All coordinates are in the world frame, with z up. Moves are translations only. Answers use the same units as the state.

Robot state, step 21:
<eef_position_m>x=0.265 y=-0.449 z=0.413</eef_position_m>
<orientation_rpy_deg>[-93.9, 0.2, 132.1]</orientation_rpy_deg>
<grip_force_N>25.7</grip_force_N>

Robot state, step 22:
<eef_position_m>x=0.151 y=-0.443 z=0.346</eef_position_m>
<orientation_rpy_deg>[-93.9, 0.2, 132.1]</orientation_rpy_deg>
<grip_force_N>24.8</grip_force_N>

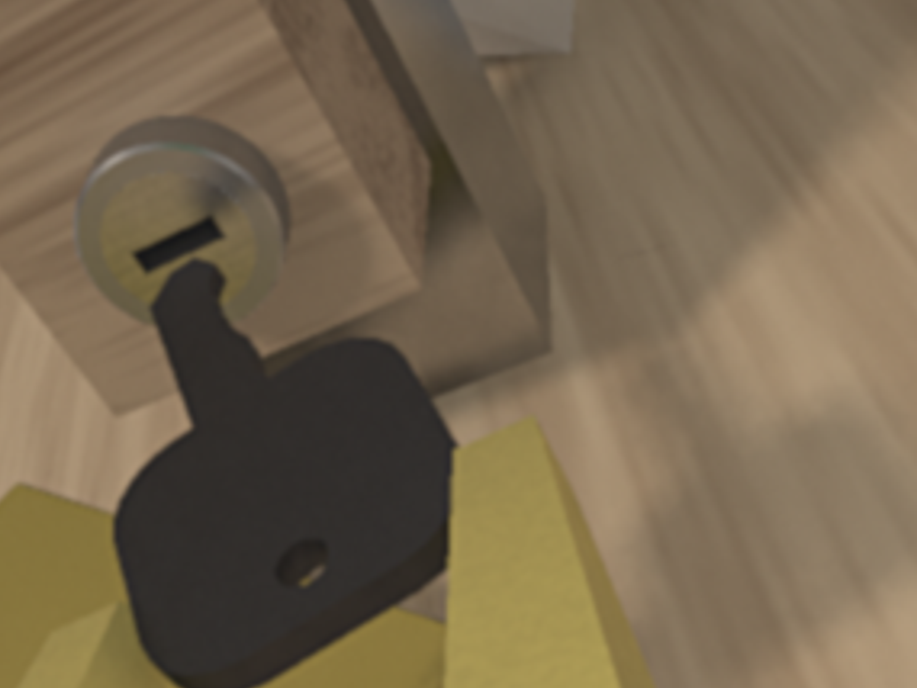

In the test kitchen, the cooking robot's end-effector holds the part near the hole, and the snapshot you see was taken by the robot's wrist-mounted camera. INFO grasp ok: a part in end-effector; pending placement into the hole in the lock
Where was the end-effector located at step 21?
x=0.265 y=-0.449 z=0.413
